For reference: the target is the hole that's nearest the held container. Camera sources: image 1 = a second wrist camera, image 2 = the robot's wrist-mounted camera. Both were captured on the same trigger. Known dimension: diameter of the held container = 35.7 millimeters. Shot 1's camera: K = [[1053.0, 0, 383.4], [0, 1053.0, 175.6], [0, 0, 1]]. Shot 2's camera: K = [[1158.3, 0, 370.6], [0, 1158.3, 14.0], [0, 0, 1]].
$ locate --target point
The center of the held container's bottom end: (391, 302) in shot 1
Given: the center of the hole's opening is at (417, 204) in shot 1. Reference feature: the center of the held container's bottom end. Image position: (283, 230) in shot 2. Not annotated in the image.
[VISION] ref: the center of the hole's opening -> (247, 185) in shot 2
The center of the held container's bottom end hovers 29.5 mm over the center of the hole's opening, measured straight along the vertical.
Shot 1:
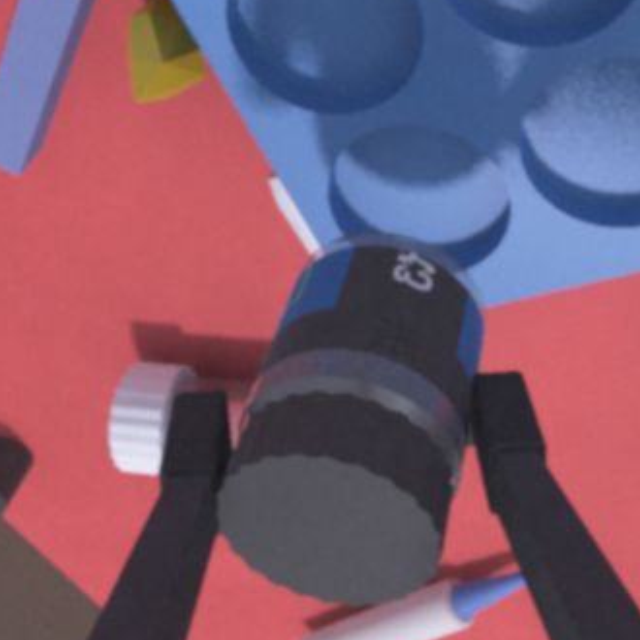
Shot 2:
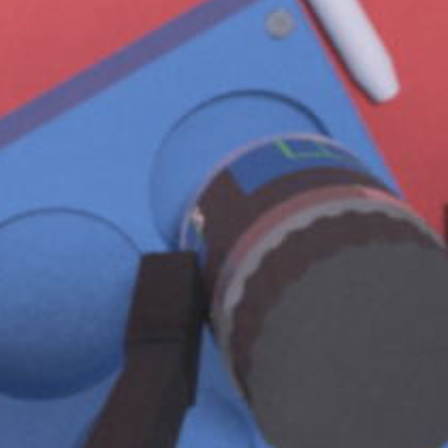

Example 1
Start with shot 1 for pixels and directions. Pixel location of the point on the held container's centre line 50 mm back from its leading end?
(328, 528)
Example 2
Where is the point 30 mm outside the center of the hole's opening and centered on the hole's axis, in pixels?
(390, 299)
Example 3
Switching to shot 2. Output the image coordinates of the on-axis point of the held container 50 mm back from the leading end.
(373, 360)
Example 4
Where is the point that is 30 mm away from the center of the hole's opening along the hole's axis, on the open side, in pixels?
(283, 238)
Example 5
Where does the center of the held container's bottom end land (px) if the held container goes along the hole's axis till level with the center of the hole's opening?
(247, 178)
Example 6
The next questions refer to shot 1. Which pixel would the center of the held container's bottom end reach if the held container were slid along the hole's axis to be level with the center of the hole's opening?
(417, 209)
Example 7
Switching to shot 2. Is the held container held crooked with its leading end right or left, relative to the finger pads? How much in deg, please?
left, 15°
